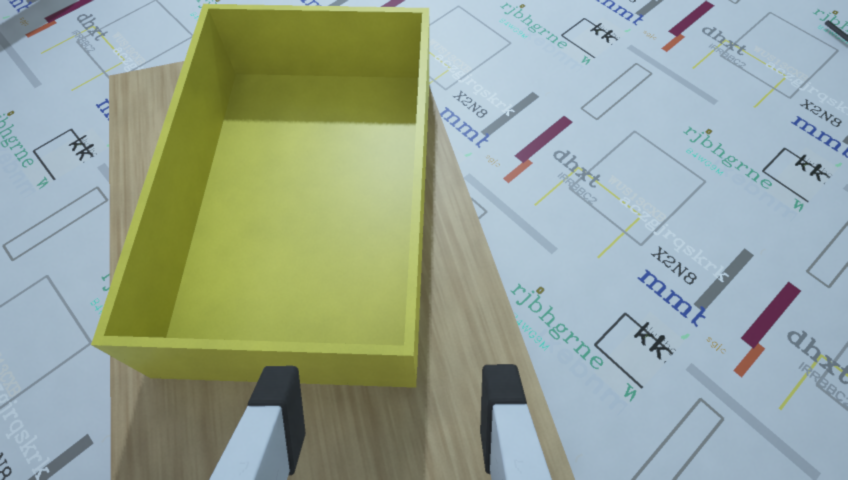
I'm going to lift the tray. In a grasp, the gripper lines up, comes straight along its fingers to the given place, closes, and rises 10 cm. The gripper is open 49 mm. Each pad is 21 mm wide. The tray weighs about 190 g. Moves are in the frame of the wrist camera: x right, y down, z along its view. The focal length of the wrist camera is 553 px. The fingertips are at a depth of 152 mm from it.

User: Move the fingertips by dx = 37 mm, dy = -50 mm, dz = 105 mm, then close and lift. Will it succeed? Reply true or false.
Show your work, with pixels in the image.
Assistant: Open fingertips: [430, 228] and [536, 228]
Their height above the table: 44 mm
Way in: a finger hits the tray at [417, 279].
Answer: false
